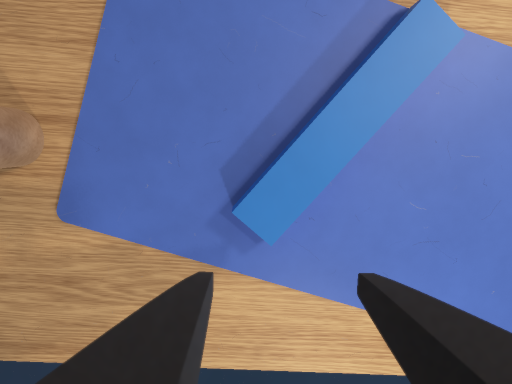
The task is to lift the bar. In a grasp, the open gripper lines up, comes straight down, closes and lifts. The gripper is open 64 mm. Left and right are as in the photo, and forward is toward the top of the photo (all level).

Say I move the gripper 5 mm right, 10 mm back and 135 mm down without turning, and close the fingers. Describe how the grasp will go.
It slips out as the fingers close.
